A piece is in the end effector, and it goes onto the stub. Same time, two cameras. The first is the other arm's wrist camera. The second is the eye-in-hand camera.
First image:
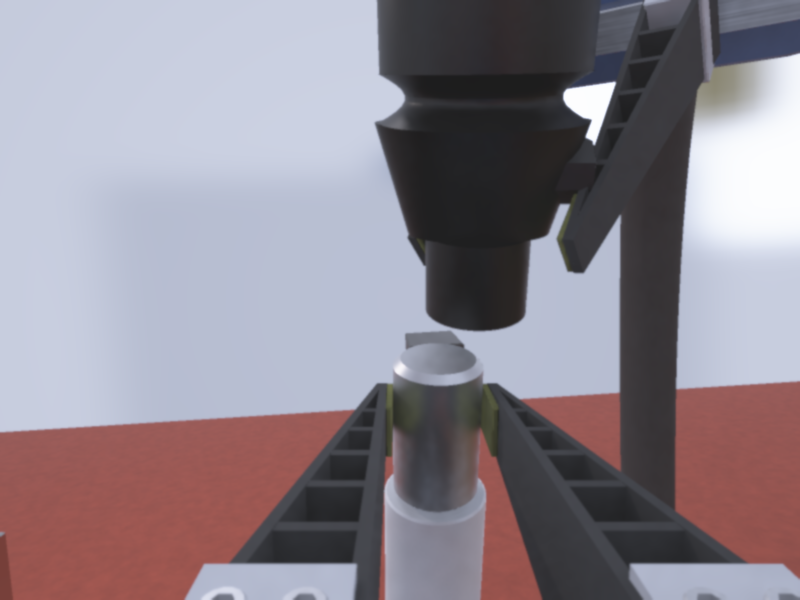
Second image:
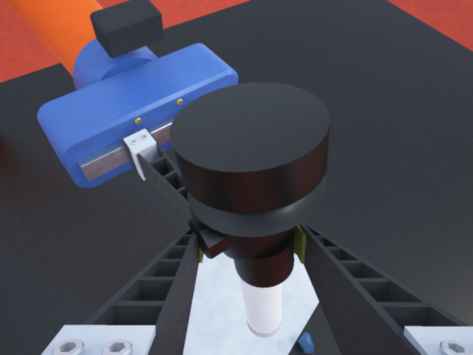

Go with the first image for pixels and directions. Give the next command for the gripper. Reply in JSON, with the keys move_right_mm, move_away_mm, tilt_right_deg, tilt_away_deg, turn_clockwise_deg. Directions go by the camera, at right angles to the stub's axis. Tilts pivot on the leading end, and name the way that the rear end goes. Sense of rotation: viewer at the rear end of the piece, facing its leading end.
{"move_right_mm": -10.1, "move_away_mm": -23.3, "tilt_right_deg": 1, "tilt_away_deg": 5, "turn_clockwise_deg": 0}
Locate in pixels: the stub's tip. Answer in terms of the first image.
(438, 358)
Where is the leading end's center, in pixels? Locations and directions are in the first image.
(475, 309)
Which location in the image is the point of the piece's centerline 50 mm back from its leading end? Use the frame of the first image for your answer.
(481, 142)
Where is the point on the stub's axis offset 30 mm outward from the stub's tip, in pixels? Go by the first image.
(440, 250)
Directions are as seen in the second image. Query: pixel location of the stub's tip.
(257, 227)
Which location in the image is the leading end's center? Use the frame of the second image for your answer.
(264, 261)
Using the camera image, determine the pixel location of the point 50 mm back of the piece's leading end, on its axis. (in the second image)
(256, 191)
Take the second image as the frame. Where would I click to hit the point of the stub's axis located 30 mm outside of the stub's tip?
(254, 193)
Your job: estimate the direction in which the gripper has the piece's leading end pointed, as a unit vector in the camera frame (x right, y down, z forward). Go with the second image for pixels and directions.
[0.12, 0.74, 0.66]
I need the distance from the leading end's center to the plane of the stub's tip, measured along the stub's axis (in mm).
6.2 mm
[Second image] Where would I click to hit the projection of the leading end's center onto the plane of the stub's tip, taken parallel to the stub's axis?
(264, 267)
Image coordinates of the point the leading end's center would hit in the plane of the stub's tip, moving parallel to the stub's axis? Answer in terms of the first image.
(474, 328)
